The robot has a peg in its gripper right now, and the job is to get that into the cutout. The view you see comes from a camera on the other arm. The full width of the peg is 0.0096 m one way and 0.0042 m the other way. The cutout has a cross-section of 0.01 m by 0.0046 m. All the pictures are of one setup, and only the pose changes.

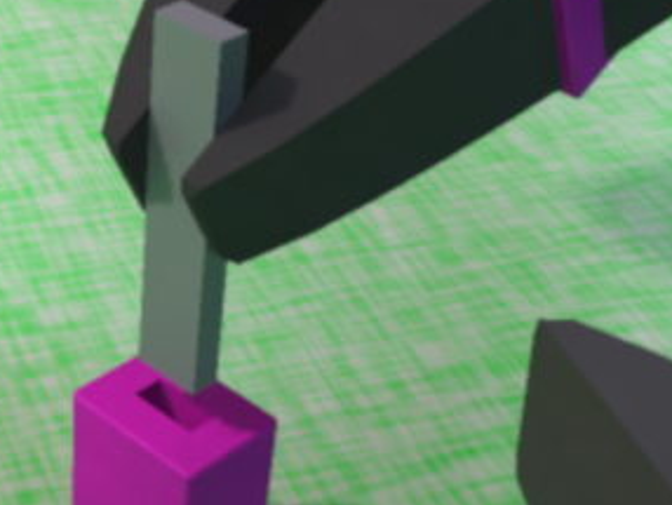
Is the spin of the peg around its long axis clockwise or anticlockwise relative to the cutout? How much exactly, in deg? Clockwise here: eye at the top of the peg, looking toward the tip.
0°

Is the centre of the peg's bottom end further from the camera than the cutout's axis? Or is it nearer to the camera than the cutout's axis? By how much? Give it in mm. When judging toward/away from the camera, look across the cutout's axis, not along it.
0 mm

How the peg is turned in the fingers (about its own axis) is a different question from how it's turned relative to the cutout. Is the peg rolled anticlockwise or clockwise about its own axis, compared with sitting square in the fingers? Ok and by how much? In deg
0°

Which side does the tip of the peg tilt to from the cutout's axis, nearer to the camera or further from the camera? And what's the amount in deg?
0°

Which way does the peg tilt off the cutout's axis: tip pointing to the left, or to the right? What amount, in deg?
0°

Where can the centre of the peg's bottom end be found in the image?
(177, 369)

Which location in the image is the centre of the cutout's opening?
(174, 405)

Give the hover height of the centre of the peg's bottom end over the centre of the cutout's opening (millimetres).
6

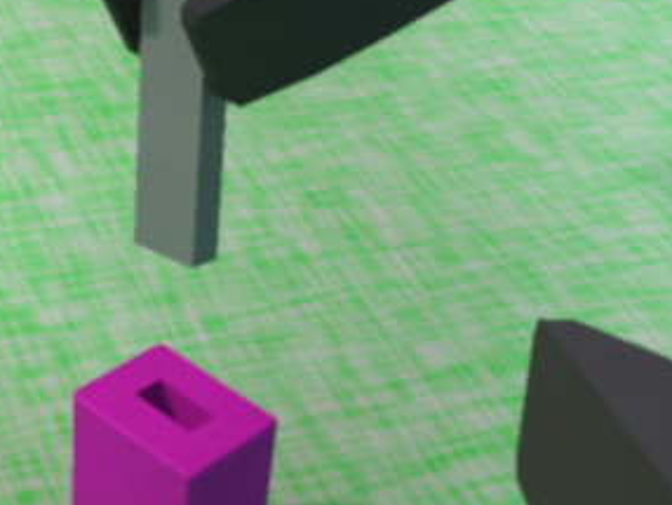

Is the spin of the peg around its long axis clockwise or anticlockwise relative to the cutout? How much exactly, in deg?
0°

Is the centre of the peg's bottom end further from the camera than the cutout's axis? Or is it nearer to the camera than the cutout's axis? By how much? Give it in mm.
1 mm further

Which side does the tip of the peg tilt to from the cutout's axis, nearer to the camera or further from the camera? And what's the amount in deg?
10° nearer

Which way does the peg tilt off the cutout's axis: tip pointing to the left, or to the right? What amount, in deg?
1° right

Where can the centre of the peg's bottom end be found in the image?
(175, 251)

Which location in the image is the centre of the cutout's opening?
(174, 405)

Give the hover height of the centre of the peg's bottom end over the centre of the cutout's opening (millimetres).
23

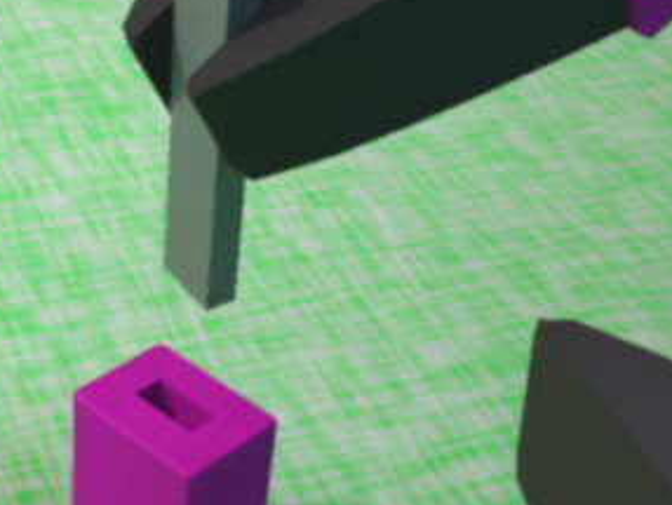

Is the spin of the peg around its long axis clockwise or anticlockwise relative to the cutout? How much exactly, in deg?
13° clockwise

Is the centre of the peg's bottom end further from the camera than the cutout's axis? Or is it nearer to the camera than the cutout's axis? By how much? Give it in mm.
2 mm further

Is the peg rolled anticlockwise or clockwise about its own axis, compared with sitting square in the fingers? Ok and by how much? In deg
0°

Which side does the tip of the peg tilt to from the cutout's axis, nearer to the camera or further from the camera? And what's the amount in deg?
4° further

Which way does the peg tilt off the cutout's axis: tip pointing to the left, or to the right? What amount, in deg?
1° right

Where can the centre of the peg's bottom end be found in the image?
(199, 283)

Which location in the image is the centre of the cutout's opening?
(174, 405)

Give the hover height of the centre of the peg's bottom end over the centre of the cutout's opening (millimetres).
17

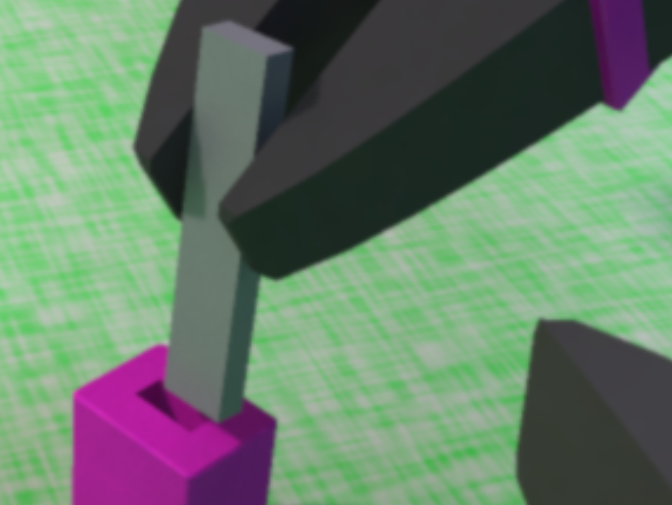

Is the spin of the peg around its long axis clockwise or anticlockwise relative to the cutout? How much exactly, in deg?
2° clockwise

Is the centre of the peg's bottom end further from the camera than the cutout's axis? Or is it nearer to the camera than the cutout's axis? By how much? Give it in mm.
2 mm nearer

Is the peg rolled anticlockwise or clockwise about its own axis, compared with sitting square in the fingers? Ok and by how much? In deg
0°

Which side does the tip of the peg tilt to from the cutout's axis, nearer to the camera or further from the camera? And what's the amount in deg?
6° nearer

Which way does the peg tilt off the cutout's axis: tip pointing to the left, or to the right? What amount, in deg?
2° left

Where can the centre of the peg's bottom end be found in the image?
(202, 399)

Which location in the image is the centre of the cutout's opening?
(174, 405)

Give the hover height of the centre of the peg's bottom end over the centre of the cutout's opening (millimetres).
3

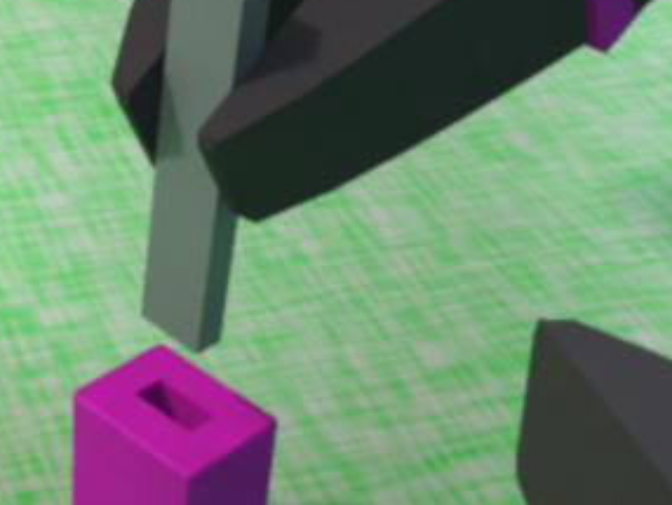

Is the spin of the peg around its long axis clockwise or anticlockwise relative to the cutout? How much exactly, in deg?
0°

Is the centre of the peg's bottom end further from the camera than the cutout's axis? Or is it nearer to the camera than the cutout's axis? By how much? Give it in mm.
0 mm

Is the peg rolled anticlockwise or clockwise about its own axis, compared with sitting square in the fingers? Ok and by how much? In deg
0°

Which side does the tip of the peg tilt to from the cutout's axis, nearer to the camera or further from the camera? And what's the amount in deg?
2° further

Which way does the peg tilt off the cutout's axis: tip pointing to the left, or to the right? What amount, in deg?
2° left

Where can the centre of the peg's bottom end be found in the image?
(180, 328)

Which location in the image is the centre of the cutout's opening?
(174, 405)

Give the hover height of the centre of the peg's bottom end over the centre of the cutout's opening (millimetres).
12

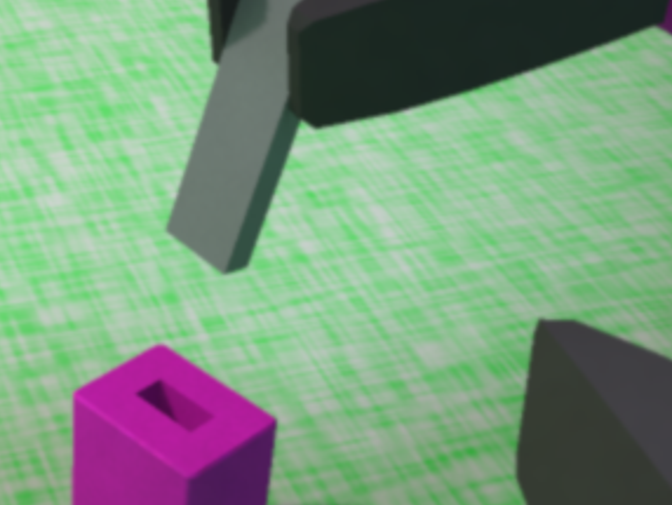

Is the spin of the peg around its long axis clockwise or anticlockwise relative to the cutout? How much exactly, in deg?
0°

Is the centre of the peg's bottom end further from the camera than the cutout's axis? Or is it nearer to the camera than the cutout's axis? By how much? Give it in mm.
3 mm nearer

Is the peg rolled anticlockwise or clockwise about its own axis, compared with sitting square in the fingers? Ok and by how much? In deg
0°

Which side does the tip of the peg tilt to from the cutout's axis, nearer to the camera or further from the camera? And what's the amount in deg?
5° nearer

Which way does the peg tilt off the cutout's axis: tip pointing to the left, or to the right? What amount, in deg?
13° left

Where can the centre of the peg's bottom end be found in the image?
(206, 249)

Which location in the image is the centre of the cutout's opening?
(174, 405)

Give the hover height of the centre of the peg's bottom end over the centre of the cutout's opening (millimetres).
26

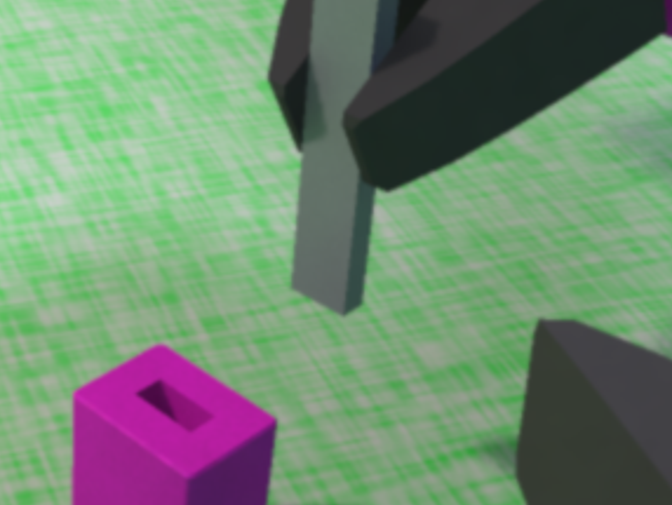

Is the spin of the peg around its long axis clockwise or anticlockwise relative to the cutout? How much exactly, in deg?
0°

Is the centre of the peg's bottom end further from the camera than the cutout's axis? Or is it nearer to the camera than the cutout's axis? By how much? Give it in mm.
26 mm further

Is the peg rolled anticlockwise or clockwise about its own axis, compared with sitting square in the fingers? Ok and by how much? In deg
0°

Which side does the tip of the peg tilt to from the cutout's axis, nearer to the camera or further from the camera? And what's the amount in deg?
2° nearer

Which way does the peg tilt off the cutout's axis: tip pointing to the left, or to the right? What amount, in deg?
2° right

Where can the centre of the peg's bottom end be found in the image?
(326, 296)

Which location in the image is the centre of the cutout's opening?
(174, 405)

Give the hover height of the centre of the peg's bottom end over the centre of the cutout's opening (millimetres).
1

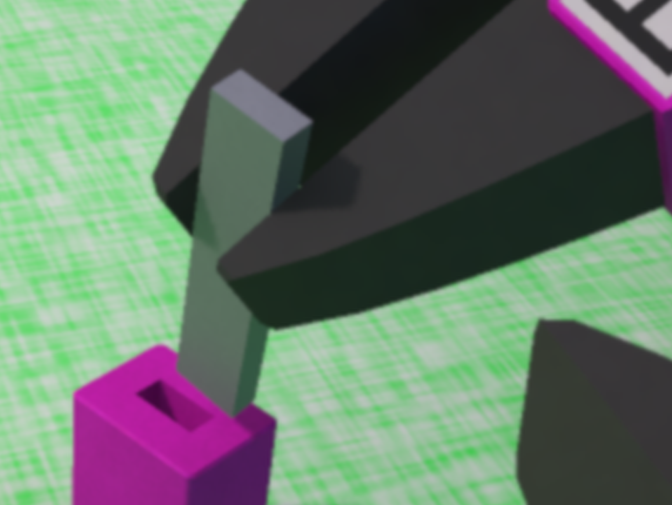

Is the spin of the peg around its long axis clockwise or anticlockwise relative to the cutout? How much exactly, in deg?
1° anticlockwise

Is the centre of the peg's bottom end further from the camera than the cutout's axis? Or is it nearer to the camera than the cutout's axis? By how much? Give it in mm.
3 mm nearer

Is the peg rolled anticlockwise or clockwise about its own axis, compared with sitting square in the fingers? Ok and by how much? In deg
13° anticlockwise

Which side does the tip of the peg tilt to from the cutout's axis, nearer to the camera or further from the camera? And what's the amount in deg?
15° further

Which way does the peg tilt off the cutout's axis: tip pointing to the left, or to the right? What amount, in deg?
2° left

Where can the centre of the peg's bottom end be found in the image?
(215, 385)

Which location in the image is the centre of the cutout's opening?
(174, 405)

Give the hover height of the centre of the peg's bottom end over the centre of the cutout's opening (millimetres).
6
